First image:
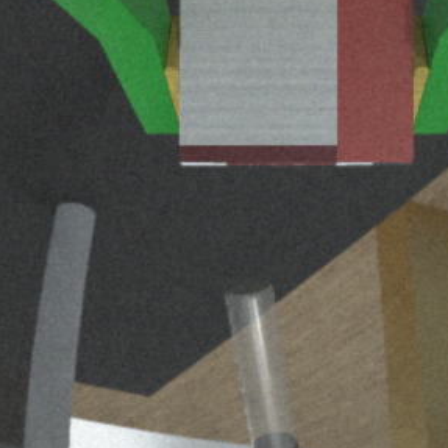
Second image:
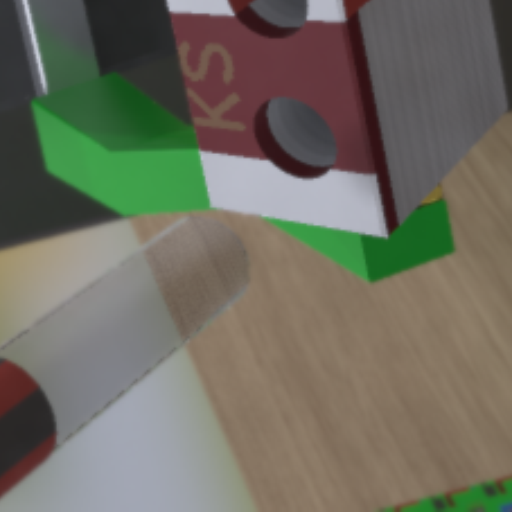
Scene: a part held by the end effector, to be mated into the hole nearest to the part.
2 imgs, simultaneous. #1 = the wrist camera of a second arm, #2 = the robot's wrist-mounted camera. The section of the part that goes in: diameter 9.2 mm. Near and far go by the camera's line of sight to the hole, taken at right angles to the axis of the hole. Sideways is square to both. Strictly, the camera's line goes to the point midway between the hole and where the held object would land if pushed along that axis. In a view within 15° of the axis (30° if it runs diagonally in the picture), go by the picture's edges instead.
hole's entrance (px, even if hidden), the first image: (252, 160)
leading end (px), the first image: (248, 287)
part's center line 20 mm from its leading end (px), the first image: (264, 381)
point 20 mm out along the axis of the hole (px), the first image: (253, 269)
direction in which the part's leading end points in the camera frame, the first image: [-0.13, -0.99, -0.11]
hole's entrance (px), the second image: (294, 138)
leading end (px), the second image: (210, 257)
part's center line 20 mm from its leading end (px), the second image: (103, 339)
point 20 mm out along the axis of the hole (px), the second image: (200, 220)
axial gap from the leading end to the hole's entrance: 24.3 mm
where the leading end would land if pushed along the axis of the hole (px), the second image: (324, 151)
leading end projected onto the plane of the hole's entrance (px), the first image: (247, 159)

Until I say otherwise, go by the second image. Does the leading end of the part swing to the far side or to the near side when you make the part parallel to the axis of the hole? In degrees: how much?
8.1° to the near side

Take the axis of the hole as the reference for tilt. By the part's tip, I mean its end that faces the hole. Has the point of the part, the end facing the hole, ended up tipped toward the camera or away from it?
Away from it

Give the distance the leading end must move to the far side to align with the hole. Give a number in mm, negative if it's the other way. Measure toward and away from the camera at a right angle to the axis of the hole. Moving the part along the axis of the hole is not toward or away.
1.8

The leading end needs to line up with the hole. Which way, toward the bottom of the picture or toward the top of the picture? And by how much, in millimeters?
3.2 mm up

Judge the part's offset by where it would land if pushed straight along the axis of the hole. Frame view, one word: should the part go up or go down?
up

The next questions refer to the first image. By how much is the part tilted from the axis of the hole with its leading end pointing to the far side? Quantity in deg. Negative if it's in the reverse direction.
-3.4
